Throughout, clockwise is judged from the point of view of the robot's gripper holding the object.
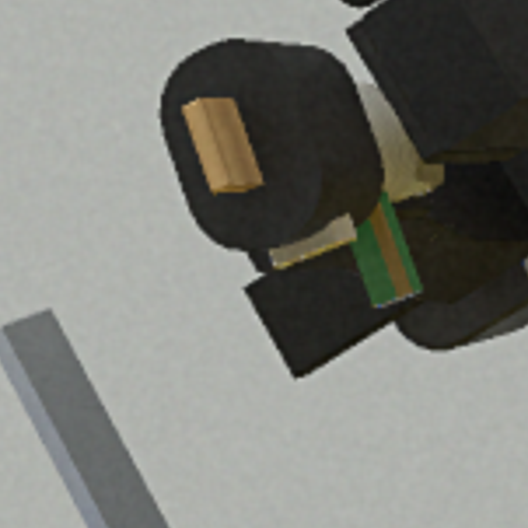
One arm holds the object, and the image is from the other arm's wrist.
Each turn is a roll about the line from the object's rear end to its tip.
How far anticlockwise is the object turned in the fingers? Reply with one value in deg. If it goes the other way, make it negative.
11.1
